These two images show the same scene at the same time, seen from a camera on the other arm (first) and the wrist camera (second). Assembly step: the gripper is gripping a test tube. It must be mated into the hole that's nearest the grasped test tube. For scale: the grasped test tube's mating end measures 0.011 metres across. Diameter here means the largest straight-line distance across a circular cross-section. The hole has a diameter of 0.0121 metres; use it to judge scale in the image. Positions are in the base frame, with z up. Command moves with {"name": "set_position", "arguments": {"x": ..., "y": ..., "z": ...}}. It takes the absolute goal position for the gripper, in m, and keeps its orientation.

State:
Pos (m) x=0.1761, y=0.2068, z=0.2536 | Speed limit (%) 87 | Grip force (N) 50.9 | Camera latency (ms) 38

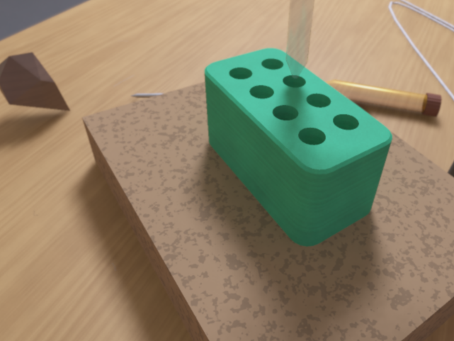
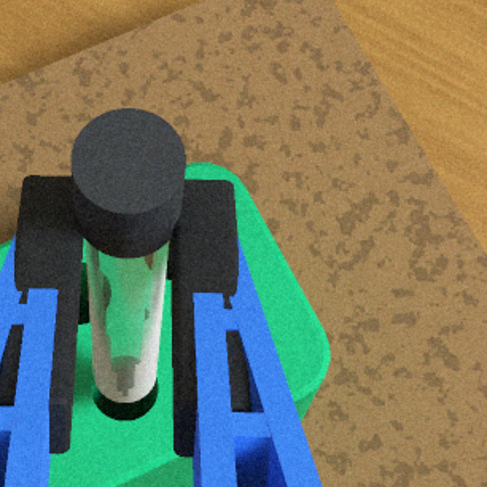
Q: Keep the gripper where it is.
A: {"name": "set_position", "arguments": {"x": 0.1761, "y": 0.2068, "z": 0.2536}}
